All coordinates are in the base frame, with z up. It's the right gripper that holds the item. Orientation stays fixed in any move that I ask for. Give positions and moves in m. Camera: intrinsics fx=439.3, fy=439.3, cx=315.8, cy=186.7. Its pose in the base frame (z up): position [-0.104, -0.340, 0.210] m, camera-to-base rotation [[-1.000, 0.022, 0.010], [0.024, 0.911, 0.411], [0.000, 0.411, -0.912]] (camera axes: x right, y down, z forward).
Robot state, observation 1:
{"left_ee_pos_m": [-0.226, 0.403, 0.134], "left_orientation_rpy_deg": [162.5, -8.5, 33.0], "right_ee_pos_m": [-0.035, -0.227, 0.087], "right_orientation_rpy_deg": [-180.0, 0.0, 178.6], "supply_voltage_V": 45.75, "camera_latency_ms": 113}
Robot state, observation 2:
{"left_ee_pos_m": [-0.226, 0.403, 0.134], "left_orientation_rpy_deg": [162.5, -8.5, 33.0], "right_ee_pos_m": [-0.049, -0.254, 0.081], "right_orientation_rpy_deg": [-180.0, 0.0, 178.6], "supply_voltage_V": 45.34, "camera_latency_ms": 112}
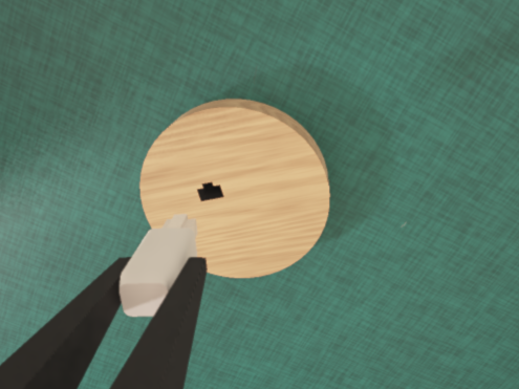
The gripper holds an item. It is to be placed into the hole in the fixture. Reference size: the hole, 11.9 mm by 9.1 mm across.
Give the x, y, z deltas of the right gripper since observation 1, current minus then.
[-0.014, -0.027, -0.006]

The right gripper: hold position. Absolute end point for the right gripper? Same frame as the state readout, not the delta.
[-0.049, -0.254, 0.081]

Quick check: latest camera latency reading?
112 ms
